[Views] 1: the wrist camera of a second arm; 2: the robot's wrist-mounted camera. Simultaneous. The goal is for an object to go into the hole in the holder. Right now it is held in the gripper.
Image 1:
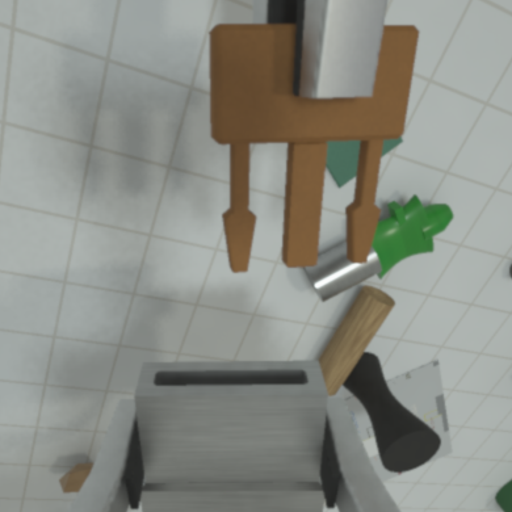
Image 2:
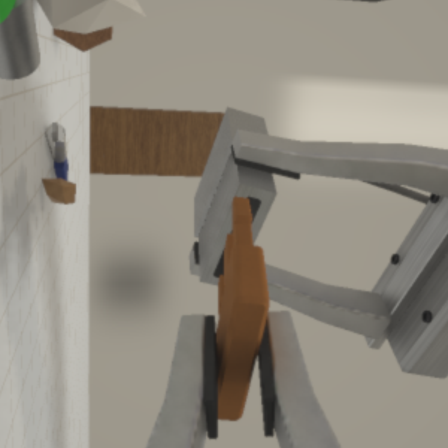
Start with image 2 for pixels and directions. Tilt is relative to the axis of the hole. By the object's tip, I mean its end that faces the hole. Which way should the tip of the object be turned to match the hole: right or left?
Left

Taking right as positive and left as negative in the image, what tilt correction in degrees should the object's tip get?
-2°

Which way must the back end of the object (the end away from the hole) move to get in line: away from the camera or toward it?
Away from the camera

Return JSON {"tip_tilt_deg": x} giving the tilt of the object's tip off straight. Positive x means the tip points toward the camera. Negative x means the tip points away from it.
{"tip_tilt_deg": -2}

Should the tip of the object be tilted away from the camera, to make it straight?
No

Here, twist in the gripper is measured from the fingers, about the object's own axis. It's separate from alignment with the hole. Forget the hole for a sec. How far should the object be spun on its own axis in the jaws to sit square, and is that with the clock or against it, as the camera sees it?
11 degrees against the clock

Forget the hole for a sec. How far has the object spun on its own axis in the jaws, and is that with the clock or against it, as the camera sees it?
11 degrees with the clock

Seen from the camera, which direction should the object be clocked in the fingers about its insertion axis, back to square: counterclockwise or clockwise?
counterclockwise

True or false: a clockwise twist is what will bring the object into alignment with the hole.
True

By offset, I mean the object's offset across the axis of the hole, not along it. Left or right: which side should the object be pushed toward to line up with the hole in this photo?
right

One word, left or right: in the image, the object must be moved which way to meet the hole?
right

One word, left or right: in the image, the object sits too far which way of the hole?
left

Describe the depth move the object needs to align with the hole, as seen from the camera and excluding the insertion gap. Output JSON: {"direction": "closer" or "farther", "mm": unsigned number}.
{"direction": "farther", "mm": 17.2}
